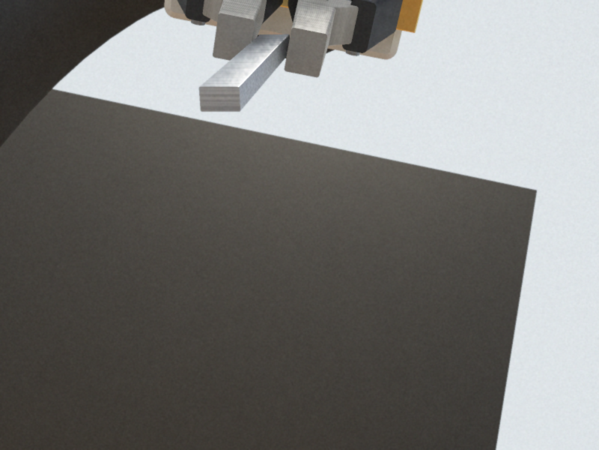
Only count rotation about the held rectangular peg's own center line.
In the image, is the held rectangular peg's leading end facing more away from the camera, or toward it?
Toward
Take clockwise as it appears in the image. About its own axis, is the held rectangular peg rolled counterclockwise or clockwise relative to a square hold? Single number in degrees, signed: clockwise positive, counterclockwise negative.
-12
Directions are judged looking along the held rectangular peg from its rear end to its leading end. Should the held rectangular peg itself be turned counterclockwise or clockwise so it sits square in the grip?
Counterclockwise
